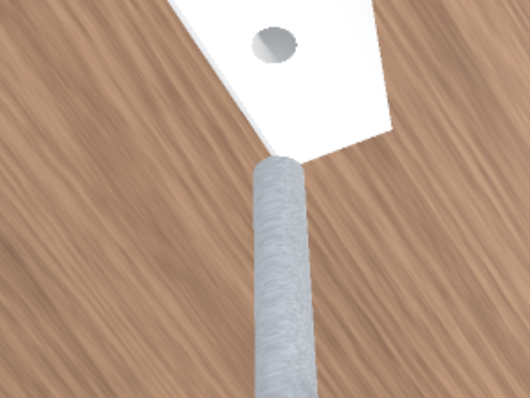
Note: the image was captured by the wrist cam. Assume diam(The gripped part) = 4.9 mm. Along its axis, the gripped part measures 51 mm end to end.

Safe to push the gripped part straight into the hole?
Yes. It's lined up and straight, so push it straight in.
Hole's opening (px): (274, 45)
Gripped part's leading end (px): (278, 174)
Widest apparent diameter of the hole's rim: 46 px
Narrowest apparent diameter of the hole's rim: 37 px
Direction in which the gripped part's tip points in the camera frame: [-0.02, -0.61, 0.79]
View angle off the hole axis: 36.7°
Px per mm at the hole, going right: 9.1
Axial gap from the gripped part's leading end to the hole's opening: 21 mm
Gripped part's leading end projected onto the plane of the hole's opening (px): (274, 45)
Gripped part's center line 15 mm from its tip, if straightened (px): (282, 294)
